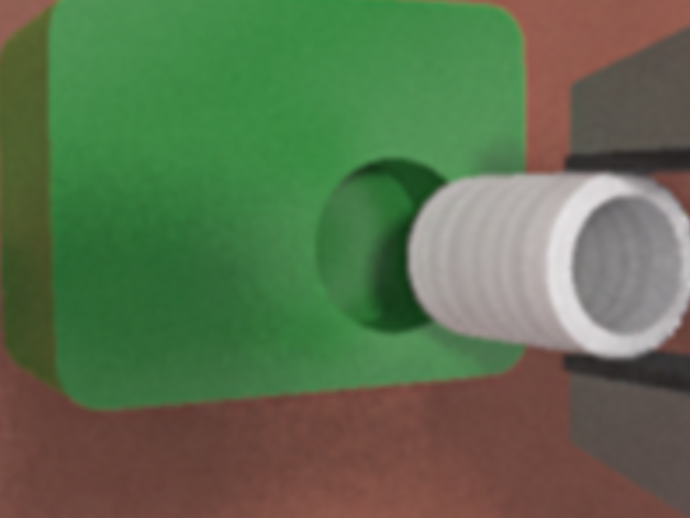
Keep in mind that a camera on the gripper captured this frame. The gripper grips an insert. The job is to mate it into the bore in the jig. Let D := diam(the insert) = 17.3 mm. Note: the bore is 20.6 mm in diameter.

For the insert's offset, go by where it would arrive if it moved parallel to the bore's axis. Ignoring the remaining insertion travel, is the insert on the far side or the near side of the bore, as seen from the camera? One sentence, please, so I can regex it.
It is on the far side.
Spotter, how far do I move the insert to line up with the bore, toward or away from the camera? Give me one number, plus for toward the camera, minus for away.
+3.9 mm
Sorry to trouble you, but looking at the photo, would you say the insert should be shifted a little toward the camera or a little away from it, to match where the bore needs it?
toward
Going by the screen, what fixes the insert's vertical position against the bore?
Bring it higher
